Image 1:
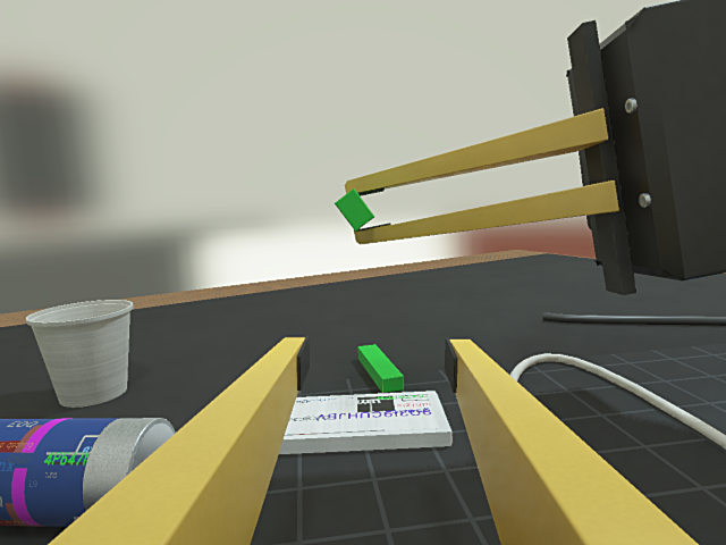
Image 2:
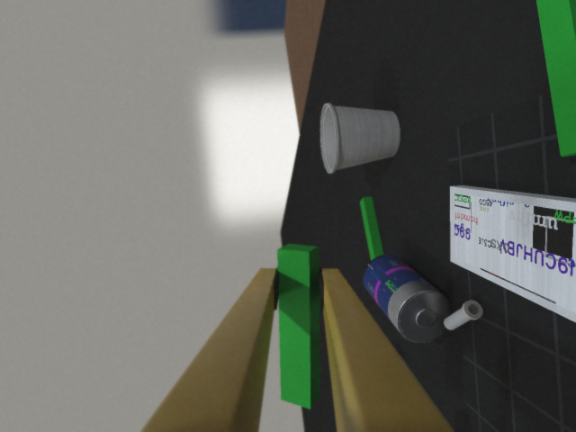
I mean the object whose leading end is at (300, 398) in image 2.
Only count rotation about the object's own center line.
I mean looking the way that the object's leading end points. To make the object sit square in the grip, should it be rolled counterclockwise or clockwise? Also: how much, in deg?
counterclockwise, 25 degrees
